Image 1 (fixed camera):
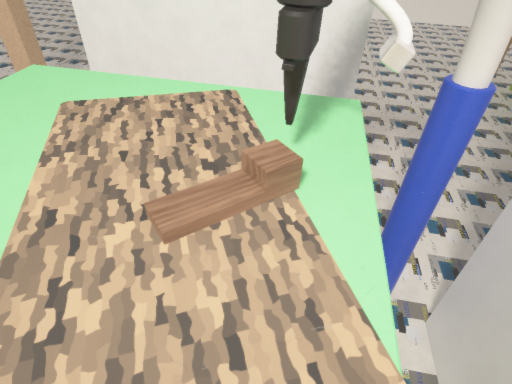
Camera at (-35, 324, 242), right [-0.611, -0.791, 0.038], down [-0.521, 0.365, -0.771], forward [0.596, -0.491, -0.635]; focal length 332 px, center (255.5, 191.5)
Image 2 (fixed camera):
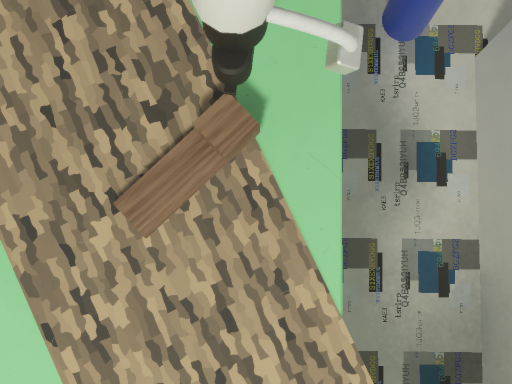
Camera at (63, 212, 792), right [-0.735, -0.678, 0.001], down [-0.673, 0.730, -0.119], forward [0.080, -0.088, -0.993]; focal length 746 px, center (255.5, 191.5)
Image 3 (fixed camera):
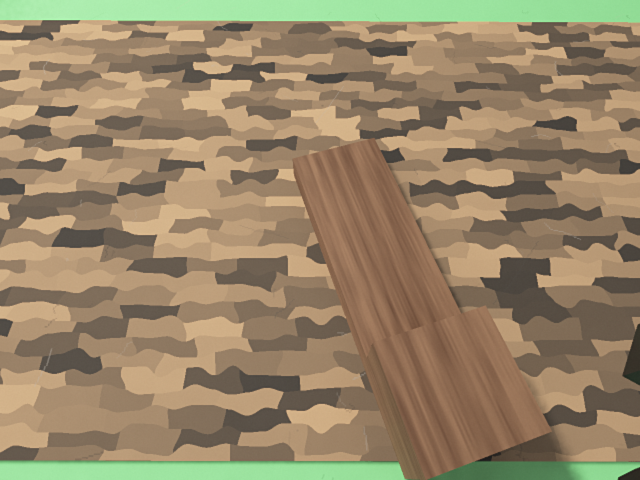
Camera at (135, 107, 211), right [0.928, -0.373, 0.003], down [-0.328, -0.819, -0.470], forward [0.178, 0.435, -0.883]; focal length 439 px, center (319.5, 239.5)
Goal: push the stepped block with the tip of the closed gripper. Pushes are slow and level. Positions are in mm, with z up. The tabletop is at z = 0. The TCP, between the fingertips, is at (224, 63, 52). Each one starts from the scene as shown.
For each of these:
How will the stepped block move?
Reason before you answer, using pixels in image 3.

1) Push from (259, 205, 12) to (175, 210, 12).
Center of mass: (404, 312)
Path: (462, 190) to (316, 231)
Looking along the push, its line passes 55 mm right of the center of mass.
Pushing on the right turns it counterclockwise.
Answer: It slides, and turns counterclockwise by about 35° (seen from above).

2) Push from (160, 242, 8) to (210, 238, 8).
Center of mass: (404, 312)
Path: (270, 198) to (355, 175)
Looking along the push, its line passes 85 mm left of the center of mass.
Pushing on the left turns it clockwise.
Answer: It slides, and turns clockwise by about 20° (seen from above).

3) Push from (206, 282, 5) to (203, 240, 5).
Center of mass: (404, 312)
Path: (319, 125) to (342, 178)
The line of the push goes through the center of mass.
That leaves almost no lever to turn it.
Answer: It slides along with almost no turn.

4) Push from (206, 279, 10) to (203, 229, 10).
Center of mass: (404, 312)
Path: (322, 124) to (350, 190)
Looking along the push, its line passes 1 mm left of the center of mass.
That leaves almost no lever to turn it.
Answer: It slides along with almost no turn.

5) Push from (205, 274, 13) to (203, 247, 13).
Center of mass: (404, 312)
Path: (323, 127) to (338, 161)
The line of the push goes through the center of mass.
That leaves almost no lever to turn it.
Answer: It slides along with almost no turn.
